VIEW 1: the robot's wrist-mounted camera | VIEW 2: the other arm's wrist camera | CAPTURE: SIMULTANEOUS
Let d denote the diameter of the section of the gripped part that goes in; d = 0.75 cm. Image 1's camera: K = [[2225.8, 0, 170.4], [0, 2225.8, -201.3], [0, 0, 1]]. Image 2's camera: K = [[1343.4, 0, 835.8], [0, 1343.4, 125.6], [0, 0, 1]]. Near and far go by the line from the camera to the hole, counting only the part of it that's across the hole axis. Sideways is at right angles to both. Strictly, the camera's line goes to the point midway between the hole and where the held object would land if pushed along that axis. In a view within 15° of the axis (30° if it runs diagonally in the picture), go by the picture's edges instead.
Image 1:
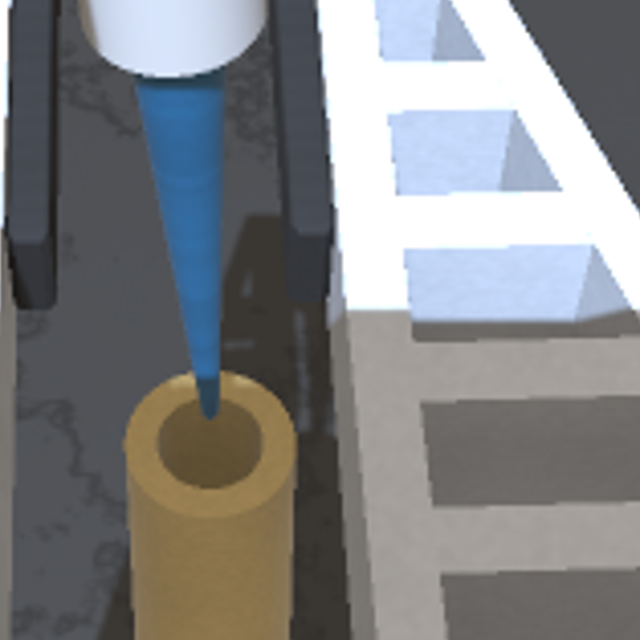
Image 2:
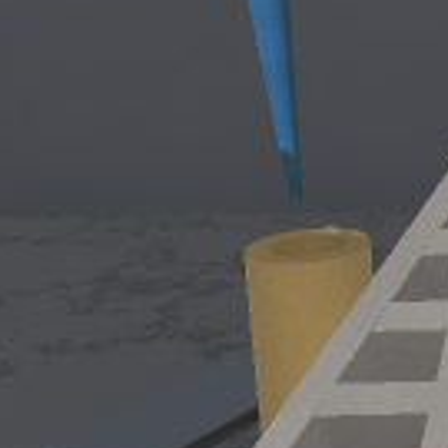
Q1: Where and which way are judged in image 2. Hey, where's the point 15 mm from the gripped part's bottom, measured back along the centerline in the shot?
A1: (280, 80)

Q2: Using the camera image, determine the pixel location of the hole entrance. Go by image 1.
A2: (210, 442)

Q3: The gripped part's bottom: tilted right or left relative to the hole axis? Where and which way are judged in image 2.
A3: Right

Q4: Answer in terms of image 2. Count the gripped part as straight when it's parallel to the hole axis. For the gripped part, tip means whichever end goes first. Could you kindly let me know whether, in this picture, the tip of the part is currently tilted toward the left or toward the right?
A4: The tip is tilted toward the right.

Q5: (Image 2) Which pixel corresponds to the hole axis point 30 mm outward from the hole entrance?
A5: (287, 9)

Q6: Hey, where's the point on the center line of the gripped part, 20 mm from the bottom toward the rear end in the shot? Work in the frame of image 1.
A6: (196, 263)

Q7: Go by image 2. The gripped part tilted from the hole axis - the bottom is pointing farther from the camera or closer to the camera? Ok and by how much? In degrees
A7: 1° closer

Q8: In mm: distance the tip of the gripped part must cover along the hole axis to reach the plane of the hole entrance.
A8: 6.4 mm

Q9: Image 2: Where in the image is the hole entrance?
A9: (307, 245)

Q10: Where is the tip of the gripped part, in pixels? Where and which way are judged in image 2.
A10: (296, 198)

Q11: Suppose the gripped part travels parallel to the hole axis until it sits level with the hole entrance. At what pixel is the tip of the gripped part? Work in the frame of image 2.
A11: (301, 248)

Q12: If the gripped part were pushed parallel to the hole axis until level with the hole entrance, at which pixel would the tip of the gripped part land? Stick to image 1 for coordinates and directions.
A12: (210, 455)

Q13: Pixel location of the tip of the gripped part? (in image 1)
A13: (210, 411)
